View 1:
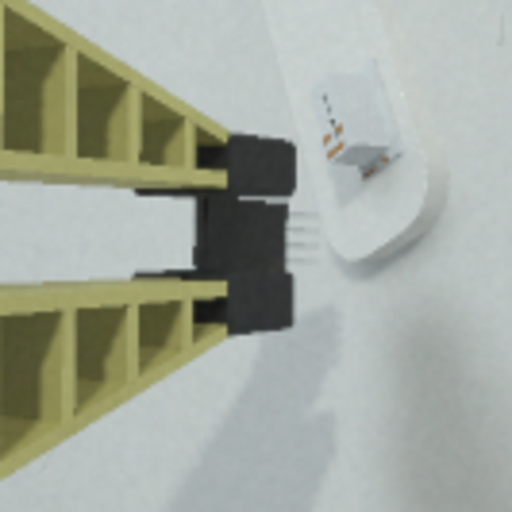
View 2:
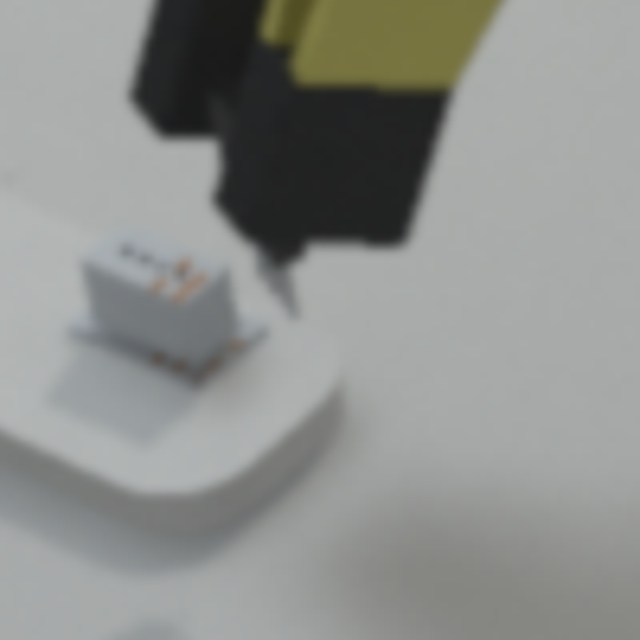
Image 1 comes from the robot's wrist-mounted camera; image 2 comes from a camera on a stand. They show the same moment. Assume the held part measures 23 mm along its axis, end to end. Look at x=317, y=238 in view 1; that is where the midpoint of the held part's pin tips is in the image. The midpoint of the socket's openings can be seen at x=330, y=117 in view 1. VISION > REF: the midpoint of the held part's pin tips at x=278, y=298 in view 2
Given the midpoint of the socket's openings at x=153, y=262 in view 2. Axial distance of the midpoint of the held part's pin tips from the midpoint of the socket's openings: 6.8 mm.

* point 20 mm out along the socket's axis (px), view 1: x=233, y=109
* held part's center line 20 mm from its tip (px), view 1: x=216, y=233
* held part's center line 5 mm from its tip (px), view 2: x=271, y=258
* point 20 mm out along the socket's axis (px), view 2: x=123, y=106
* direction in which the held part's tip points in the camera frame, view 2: [0.10, 0.79, 0.61]
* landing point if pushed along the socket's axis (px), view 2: x=287, y=350
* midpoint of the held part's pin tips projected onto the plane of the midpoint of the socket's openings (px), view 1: x=349, y=238
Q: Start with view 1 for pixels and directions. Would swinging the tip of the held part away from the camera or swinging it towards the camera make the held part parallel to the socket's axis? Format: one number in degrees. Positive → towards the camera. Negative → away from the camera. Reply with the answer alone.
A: 0
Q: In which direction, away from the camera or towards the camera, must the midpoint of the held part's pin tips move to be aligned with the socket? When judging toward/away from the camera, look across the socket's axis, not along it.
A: away
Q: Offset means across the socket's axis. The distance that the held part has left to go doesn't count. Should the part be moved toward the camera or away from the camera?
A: away from the camera
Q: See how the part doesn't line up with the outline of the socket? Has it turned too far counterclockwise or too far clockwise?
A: clockwise
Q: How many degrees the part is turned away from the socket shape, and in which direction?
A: 25° clockwise
